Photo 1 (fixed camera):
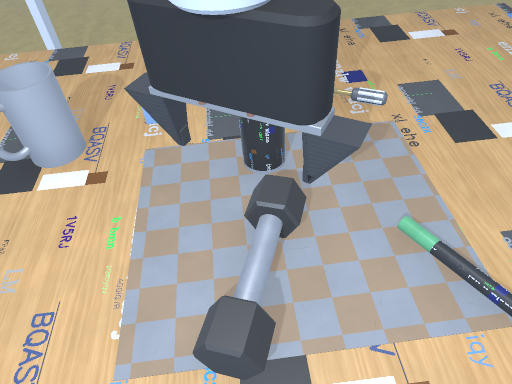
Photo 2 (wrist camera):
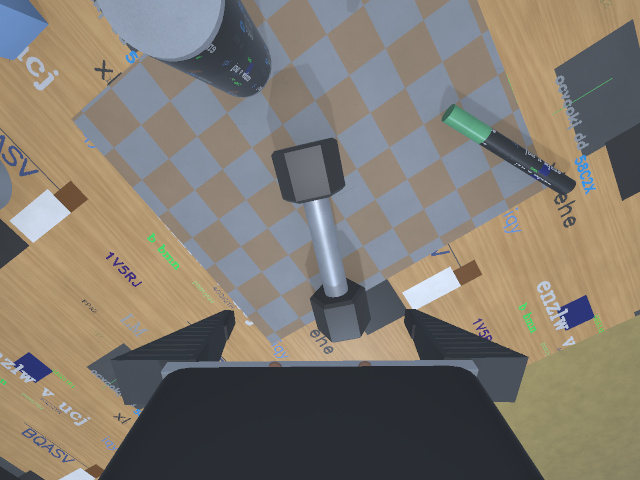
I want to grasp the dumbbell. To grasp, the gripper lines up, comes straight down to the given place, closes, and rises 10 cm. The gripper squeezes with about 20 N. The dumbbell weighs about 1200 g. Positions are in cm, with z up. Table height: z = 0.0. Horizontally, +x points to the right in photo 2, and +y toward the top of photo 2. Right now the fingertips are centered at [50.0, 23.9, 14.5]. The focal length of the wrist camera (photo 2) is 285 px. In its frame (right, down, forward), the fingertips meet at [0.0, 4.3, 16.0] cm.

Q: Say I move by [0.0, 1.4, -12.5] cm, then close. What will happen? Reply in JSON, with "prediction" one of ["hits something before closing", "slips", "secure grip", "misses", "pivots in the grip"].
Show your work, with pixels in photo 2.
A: Open fingertips: [270, 226] and [369, 226]
Their height above the table: 1.9 cm
Way in: clear.
The fingers overlap it by 1.8 cm from their tips.
Width at the pads: 2.6 cm
Once gripped, the pads press on it about 10° from head-on.
Weight: about 1200 g
Center of mass: [326, 245], 1.9 cm horizontally from the middle of where it's gripped
That's more twist than the pads can resist.
Answer: {"prediction": "pivots in the grip"}
